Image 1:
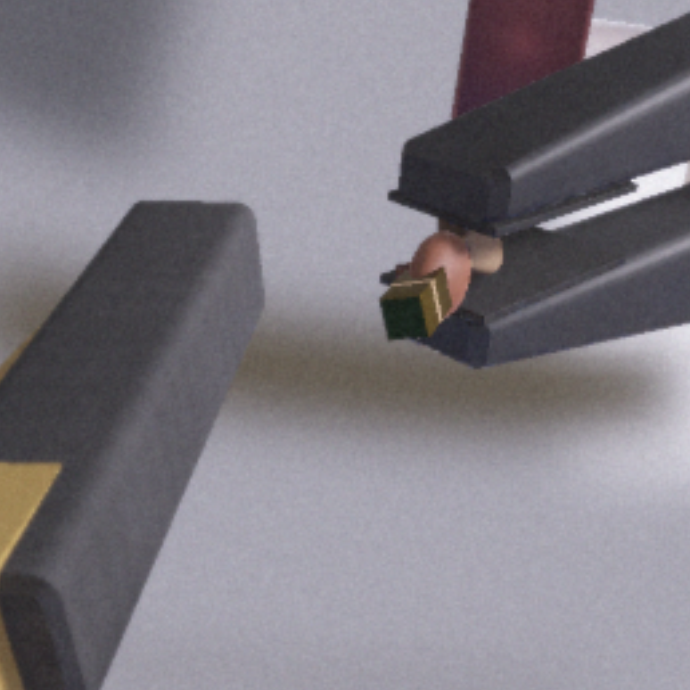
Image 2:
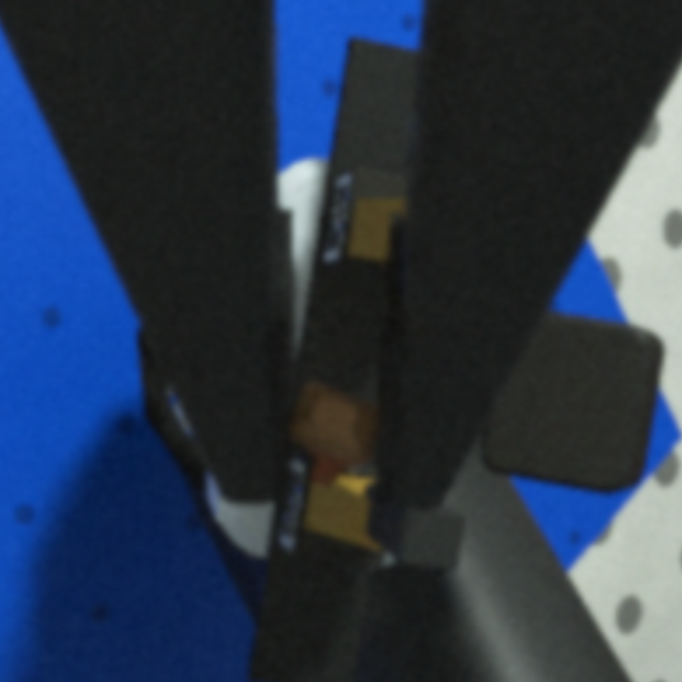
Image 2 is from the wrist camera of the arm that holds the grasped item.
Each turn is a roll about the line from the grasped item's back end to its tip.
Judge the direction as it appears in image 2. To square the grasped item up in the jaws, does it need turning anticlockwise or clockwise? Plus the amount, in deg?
Anticlockwise, 18.8°
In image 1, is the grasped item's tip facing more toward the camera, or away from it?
Toward
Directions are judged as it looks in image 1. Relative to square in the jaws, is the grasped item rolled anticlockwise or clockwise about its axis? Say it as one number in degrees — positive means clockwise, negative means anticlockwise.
-18.8
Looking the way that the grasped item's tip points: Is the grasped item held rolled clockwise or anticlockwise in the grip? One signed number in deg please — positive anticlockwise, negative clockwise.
-18.8
